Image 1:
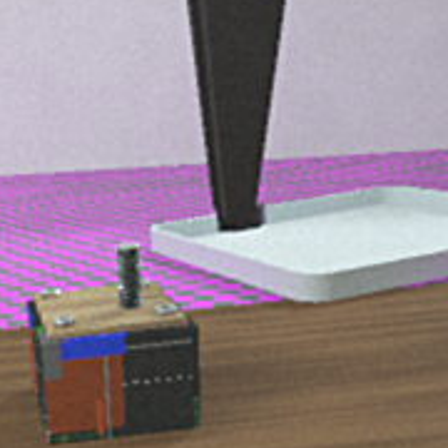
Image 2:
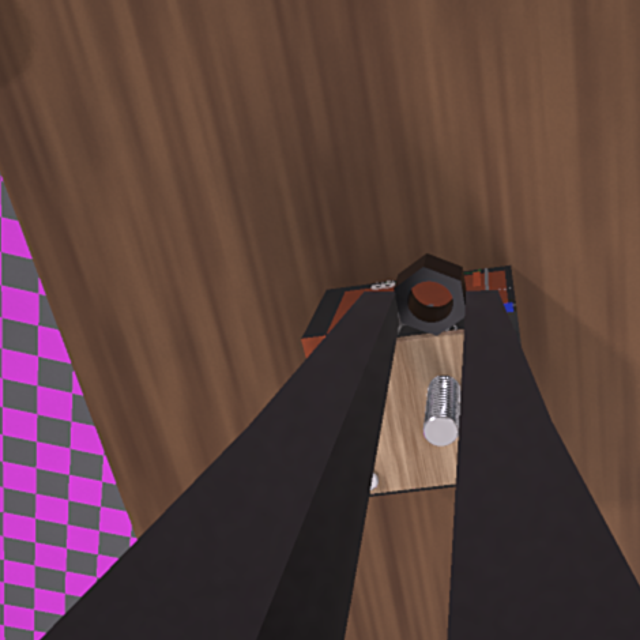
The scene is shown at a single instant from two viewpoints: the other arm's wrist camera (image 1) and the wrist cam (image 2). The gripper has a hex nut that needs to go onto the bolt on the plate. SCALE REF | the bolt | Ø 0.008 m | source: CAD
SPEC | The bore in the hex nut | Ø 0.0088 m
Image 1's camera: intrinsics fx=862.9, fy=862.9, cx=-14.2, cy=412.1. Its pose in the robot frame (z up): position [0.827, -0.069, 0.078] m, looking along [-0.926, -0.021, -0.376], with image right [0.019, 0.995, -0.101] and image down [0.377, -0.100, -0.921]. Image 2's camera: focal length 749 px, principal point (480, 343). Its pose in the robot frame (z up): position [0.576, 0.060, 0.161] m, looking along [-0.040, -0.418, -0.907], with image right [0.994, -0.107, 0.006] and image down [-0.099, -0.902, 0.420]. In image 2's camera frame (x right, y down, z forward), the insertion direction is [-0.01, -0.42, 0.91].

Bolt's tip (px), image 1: (127, 244)
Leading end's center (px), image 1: (242, 228)
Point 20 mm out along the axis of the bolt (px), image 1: (125, 179)
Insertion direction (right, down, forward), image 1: [0.10, 0.92, 0.38]
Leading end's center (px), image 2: (433, 286)
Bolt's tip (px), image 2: (440, 431)
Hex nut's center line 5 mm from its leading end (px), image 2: (431, 298)
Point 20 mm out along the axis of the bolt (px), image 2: (436, 485)
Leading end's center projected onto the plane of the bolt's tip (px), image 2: (434, 282)
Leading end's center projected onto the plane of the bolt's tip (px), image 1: (242, 235)
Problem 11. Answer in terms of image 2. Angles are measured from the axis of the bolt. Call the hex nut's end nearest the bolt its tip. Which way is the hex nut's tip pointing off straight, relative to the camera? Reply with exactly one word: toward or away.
toward
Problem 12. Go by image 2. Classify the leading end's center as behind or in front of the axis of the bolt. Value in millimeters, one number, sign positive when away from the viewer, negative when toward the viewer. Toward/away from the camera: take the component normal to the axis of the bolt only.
-34.5
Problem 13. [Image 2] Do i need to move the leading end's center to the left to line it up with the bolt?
No
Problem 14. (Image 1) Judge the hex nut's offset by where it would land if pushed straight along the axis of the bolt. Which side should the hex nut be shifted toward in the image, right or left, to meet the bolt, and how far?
Left, 34.5 mm
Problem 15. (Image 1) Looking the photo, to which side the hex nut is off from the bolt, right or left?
Right
